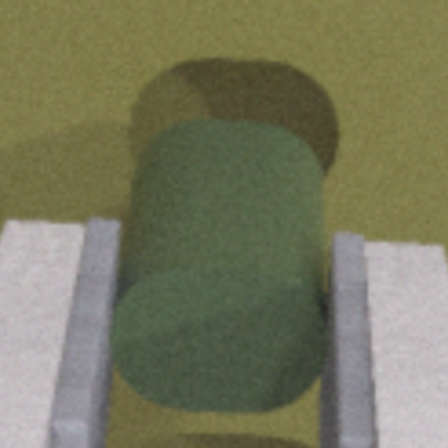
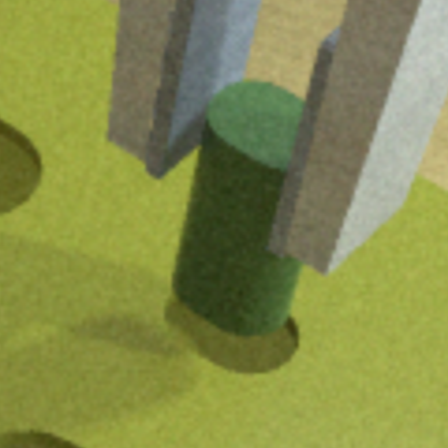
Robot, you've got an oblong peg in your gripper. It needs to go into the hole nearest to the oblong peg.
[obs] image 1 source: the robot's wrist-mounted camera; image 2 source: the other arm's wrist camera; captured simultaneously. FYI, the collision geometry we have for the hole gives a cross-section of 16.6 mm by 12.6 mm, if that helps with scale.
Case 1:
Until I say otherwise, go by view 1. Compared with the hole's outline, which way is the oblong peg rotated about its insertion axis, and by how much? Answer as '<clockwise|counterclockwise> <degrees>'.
clockwise 2
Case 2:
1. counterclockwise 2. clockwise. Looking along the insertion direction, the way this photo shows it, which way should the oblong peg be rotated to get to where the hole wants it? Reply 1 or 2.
1
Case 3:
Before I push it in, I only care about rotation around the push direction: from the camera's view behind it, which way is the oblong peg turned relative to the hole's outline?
Clockwise
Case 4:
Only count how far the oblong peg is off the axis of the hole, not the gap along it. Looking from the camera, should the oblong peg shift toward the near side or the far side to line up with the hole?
Near side
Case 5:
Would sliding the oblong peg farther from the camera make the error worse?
Yes
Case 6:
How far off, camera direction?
2 mm too far from the camera.
